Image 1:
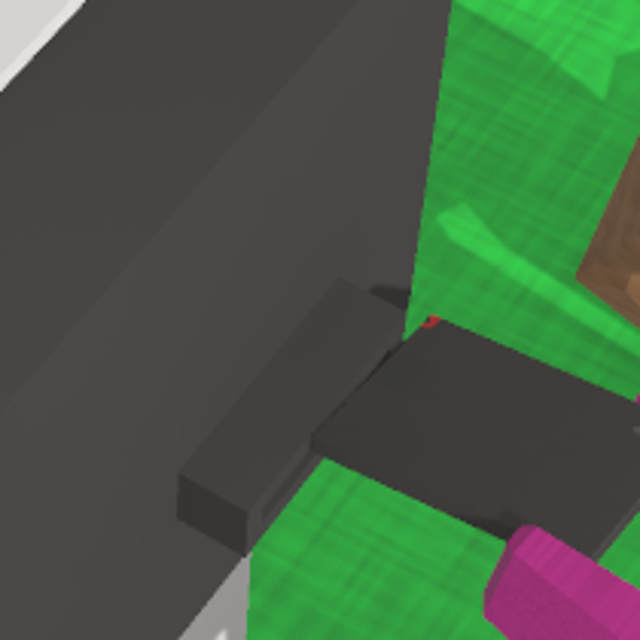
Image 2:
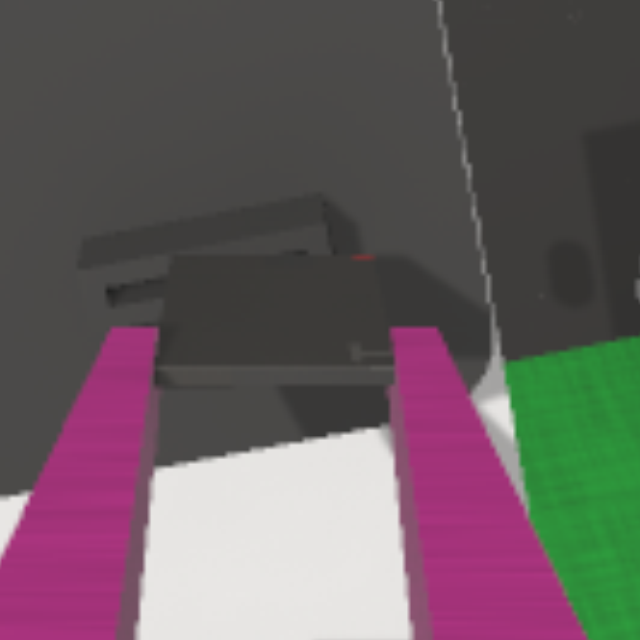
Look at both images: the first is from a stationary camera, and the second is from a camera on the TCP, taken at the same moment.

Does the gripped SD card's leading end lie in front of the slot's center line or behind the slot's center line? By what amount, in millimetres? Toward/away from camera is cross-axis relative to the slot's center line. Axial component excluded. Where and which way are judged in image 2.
2.2 mm in front
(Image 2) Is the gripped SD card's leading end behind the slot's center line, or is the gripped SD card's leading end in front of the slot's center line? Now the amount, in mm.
2.2 mm in front
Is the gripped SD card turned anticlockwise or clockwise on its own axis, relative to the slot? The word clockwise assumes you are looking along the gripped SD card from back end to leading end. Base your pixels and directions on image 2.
Clockwise
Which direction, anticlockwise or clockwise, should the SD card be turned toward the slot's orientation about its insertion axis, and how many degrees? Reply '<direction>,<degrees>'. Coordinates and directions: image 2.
anticlockwise,11
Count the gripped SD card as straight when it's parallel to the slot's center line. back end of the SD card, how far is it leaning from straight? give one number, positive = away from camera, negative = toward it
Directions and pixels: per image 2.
-7°
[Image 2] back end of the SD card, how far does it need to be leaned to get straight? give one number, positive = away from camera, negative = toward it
+7°
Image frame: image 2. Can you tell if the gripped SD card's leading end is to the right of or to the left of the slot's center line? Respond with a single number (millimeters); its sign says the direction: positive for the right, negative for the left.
7.7
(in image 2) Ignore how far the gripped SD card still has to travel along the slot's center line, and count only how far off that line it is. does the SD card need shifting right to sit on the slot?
no
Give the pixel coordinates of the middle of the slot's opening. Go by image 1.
(327, 434)
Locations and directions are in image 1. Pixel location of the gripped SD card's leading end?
(371, 380)
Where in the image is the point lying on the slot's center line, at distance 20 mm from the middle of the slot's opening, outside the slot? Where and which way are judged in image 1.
(492, 525)
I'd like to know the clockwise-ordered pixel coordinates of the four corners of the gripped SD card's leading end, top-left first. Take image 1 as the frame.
(430, 313), (428, 328), (309, 450), (310, 435)
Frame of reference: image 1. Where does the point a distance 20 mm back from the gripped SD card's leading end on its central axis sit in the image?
(538, 455)
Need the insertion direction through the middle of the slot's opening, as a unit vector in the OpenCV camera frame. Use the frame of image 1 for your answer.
[-0.82, -0.50, 0.27]
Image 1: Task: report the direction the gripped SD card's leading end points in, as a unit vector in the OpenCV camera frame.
[-0.82, -0.43, 0.37]
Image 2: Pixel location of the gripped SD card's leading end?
(271, 262)
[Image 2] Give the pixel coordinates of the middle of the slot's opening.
(207, 278)
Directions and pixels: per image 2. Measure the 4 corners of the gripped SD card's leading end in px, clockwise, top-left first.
(171, 254), (372, 253), (372, 270), (171, 271)
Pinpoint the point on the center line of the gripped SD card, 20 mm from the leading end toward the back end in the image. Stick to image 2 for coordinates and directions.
(273, 328)
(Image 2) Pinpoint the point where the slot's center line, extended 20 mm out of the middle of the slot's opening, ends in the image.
(205, 366)
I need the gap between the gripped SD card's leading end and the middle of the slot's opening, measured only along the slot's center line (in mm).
0.4
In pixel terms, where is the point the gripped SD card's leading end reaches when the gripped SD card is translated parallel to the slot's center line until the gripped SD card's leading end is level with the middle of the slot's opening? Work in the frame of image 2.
(271, 260)
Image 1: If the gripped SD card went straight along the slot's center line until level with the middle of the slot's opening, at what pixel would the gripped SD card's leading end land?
(368, 378)
